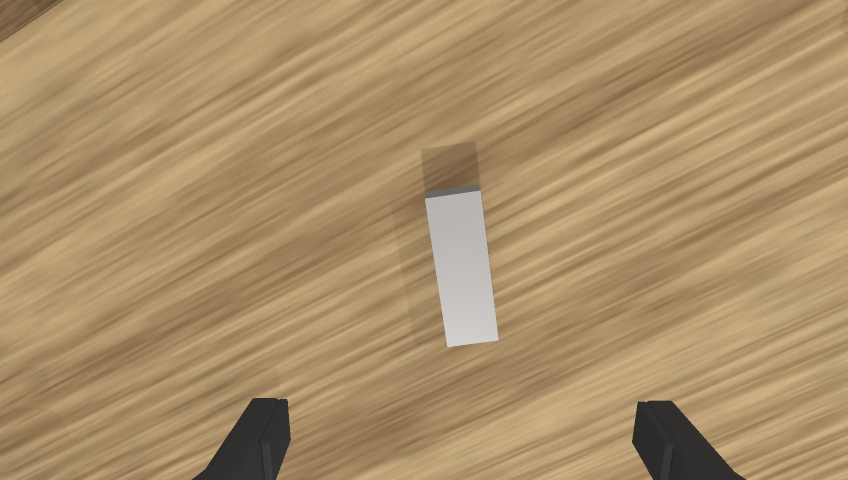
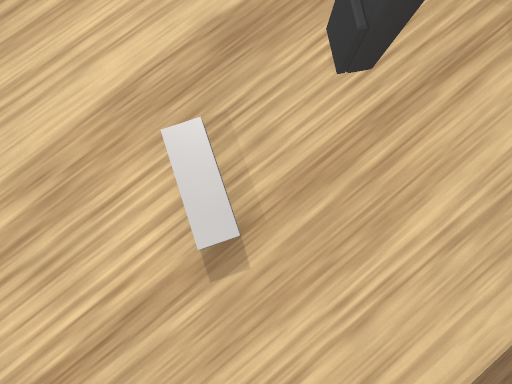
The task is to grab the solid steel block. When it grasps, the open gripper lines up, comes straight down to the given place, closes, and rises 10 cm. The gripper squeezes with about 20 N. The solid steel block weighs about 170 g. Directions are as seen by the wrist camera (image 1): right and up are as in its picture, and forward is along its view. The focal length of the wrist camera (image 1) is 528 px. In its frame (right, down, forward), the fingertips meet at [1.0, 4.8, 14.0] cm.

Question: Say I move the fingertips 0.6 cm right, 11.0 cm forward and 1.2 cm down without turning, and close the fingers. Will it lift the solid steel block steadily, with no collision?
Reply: No.
